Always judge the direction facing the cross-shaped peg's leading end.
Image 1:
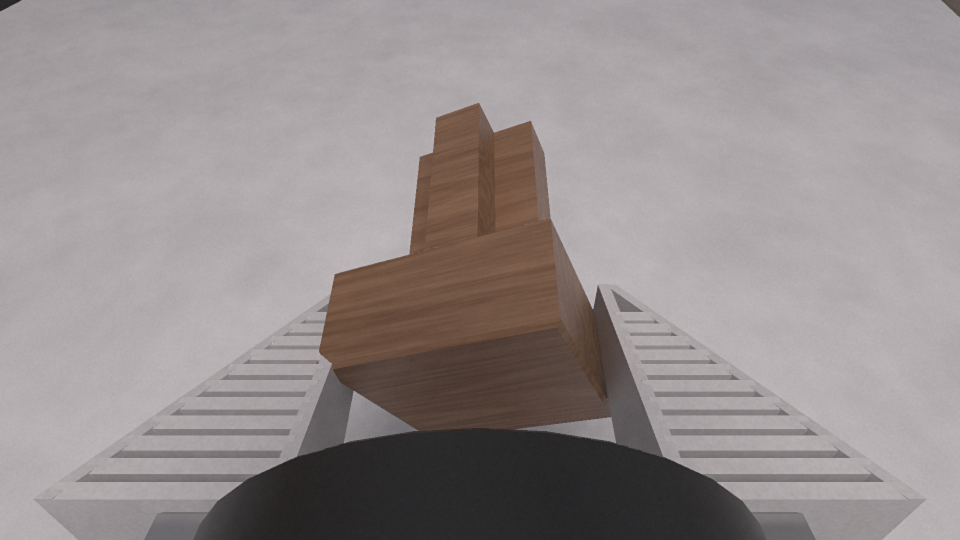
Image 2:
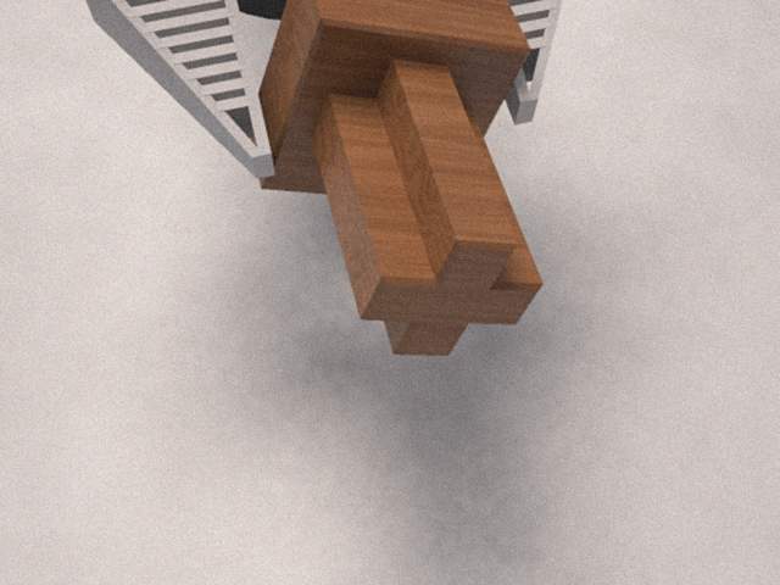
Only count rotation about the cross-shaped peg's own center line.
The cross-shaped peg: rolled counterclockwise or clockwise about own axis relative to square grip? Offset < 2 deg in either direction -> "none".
Clockwise
